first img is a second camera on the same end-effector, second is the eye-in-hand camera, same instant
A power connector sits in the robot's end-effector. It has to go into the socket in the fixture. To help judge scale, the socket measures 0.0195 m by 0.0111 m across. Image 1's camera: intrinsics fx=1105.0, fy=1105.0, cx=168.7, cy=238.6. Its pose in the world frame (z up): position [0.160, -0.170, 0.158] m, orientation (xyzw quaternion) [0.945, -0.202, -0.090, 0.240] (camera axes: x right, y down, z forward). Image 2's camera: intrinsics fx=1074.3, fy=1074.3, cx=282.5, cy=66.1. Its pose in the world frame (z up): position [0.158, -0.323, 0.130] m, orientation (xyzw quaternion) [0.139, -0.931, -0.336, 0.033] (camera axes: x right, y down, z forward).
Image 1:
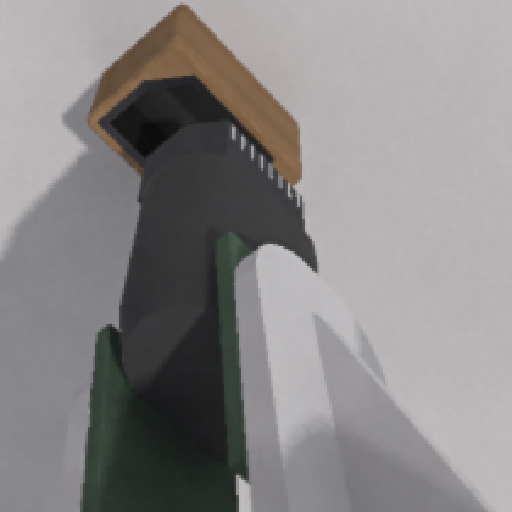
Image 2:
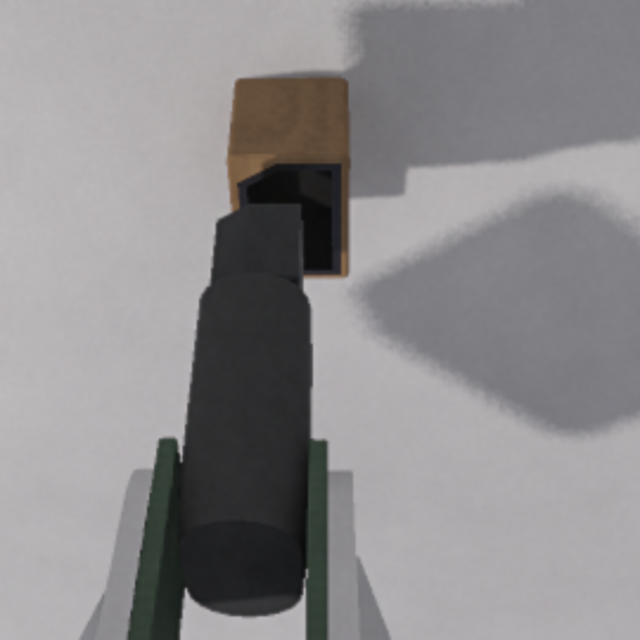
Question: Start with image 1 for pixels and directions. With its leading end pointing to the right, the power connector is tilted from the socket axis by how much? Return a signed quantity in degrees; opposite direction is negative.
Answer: 0
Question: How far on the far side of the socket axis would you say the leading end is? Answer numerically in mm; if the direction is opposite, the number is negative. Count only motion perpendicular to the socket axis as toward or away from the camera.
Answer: 0
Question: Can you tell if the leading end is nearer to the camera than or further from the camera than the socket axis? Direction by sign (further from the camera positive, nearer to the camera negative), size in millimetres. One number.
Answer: 0
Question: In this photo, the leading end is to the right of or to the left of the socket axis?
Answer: Right
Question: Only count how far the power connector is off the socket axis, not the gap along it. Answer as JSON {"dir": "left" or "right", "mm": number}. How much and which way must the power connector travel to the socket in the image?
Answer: {"dir": "left", "mm": 5}
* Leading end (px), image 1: [232, 184]
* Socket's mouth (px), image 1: [195, 149]
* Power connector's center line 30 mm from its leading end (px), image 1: [225, 327]
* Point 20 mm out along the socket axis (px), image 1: [185, 227]
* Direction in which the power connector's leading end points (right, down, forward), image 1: [0.07, -0.49, 0.87]
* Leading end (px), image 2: [261, 253]
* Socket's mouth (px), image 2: [290, 221]
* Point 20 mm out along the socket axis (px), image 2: [286, 347]
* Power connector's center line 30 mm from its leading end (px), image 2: [248, 476]
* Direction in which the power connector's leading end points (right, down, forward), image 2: [0.03, -0.63, 0.77]
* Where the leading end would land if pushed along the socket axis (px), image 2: [264, 203]
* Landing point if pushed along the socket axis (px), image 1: [234, 153]
